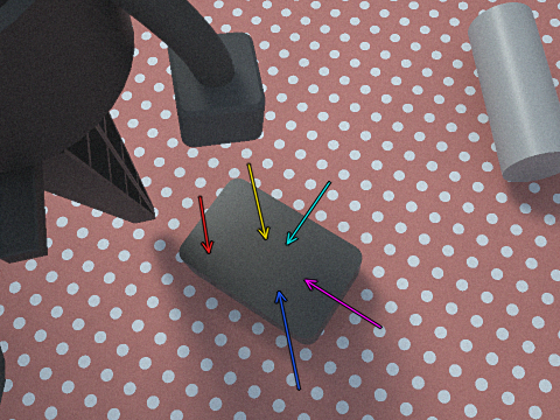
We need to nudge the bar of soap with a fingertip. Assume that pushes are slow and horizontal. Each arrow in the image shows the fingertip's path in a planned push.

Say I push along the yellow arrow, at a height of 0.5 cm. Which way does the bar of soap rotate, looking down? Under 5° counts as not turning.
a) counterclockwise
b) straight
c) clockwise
a
